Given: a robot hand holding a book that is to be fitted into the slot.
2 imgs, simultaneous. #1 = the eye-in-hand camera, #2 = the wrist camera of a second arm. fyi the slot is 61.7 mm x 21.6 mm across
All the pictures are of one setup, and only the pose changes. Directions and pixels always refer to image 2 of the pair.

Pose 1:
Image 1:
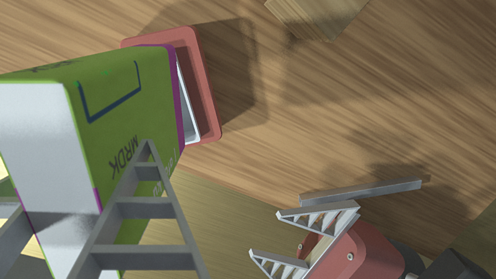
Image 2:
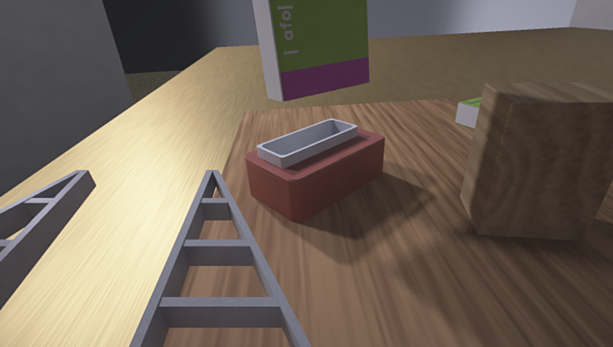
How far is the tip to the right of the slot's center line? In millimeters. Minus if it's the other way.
7.5
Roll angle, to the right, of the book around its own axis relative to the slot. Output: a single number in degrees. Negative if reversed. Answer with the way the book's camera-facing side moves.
-12
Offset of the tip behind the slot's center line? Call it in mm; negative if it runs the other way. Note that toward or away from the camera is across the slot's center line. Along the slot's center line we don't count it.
3.3
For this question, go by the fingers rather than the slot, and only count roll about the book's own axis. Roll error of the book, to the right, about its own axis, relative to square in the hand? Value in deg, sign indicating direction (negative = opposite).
0
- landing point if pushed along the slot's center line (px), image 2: (321, 133)

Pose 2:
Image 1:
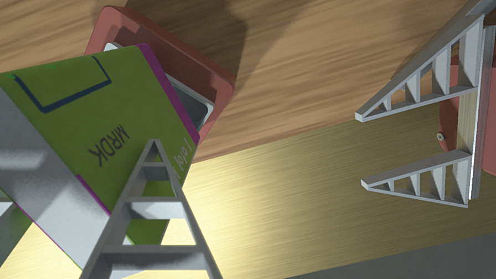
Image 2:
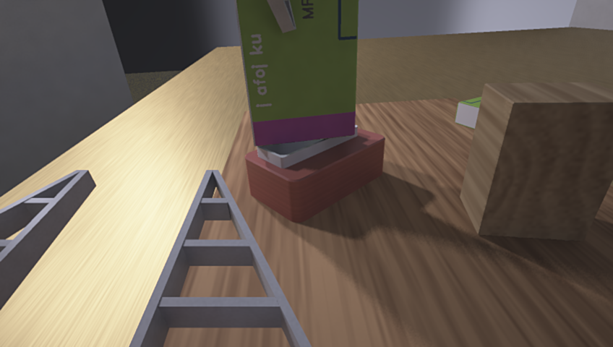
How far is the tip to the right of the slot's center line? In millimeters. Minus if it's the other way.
-4.1
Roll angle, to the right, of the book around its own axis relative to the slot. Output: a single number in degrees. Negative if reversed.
-33
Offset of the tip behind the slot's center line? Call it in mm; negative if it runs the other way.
-3.1
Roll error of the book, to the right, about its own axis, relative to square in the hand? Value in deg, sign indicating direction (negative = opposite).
24
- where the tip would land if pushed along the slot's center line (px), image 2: (303, 137)

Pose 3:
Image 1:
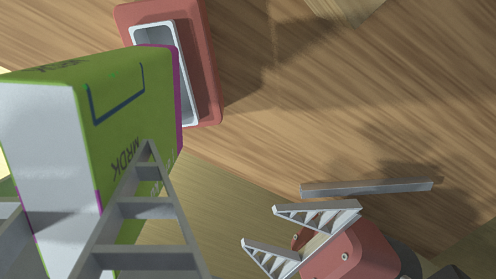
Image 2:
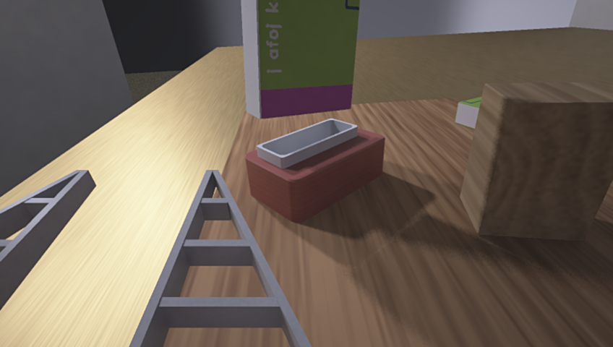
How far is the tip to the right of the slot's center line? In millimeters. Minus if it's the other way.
-4.4
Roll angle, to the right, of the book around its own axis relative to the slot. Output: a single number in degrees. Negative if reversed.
-11
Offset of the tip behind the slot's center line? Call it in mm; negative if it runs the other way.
-4.2
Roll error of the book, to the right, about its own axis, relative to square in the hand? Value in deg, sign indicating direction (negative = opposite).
-3
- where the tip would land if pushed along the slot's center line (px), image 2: (302, 138)
